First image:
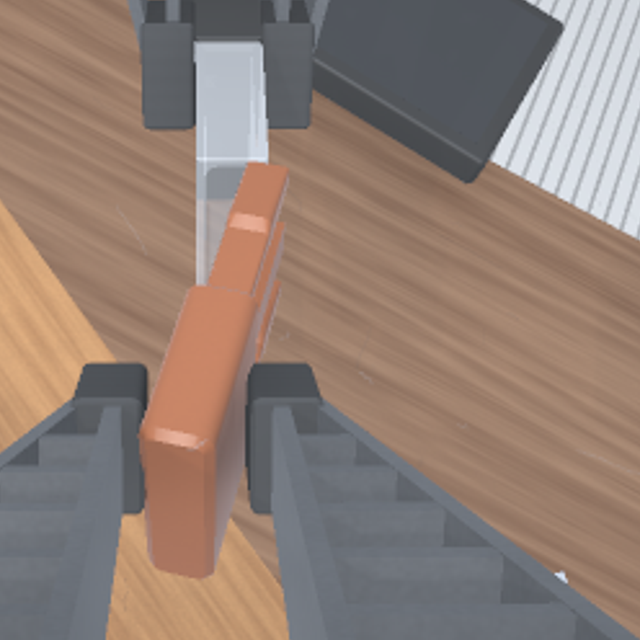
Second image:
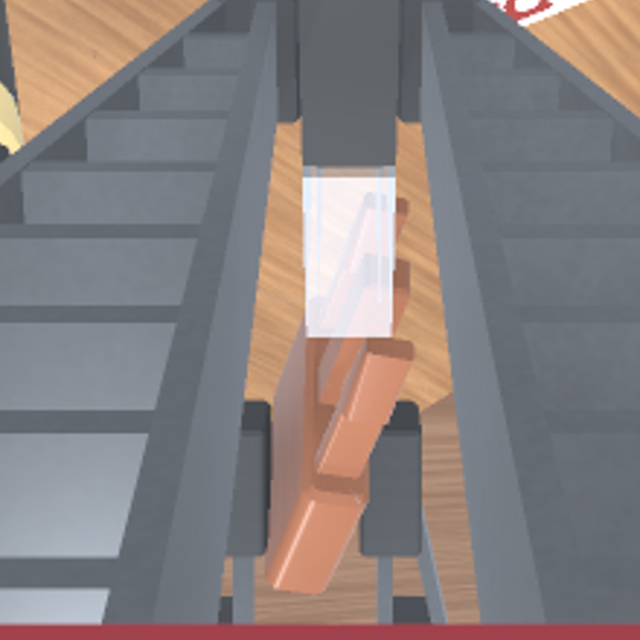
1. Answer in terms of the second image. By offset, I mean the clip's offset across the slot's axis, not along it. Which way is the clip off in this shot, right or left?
It's off to the right.

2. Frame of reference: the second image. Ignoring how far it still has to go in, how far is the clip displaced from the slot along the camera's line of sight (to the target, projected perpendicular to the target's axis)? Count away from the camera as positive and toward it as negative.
-4 mm

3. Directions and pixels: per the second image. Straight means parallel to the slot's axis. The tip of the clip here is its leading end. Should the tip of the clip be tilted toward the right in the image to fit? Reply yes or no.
no

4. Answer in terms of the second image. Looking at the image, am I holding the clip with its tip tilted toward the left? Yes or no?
No

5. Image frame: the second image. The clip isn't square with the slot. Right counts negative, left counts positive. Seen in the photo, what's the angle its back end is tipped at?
15°

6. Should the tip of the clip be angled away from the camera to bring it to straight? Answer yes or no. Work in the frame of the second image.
yes

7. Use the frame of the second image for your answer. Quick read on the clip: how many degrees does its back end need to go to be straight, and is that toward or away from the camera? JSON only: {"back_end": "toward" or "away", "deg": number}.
{"back_end": "toward", "deg": 2}
